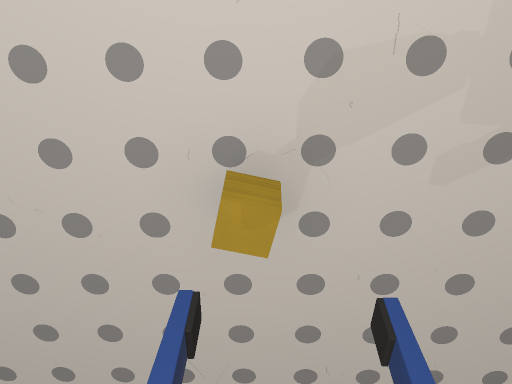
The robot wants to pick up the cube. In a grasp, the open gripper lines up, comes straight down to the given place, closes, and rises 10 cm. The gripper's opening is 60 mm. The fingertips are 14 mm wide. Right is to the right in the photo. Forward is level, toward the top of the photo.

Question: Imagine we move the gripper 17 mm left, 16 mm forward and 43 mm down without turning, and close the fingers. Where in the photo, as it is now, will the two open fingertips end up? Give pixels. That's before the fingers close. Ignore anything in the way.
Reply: [174, 200] and [315, 205]

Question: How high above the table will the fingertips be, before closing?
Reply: 17 mm

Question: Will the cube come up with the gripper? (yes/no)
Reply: yes
